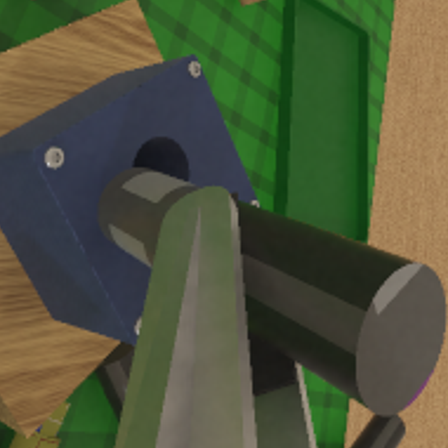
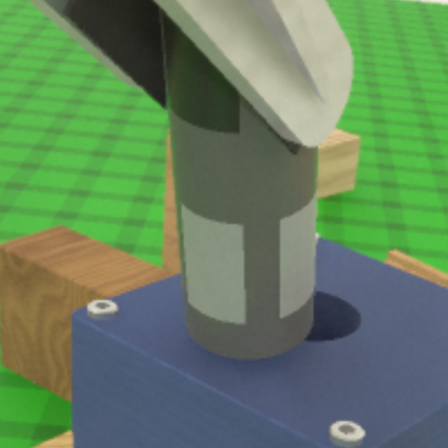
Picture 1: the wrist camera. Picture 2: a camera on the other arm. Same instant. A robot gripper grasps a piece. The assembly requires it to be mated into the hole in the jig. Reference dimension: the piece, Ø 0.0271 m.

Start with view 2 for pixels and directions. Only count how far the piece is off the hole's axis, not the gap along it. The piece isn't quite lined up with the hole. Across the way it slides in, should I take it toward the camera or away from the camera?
away
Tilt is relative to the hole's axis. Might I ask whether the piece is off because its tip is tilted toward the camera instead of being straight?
No
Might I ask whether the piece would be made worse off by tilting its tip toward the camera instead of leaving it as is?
No
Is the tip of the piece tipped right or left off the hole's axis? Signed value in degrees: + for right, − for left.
5
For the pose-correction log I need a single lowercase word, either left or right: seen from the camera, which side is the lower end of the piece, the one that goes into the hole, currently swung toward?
right
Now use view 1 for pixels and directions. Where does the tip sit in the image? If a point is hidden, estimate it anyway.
[135, 206]
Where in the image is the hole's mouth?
[162, 173]
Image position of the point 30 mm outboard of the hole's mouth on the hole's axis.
[219, 171]
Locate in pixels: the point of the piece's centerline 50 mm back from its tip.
[220, 248]
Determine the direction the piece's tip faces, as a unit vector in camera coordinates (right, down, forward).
[-0.61, -0.05, 0.79]
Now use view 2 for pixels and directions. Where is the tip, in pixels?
[249, 317]
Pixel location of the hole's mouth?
[301, 313]
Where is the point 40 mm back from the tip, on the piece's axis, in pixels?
[244, 147]
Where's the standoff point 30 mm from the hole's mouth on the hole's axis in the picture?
[316, 185]
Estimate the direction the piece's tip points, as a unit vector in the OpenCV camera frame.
[-0.01, 0.70, 0.72]
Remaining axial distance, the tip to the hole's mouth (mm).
5.6 mm
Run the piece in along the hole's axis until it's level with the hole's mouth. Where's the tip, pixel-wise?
[247, 340]
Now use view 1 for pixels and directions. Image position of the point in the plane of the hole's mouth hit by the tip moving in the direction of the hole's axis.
[125, 206]
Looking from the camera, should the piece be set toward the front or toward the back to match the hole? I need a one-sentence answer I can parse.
It should be set toward the back.
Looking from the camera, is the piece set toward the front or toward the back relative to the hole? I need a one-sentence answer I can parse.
It is set toward the front.
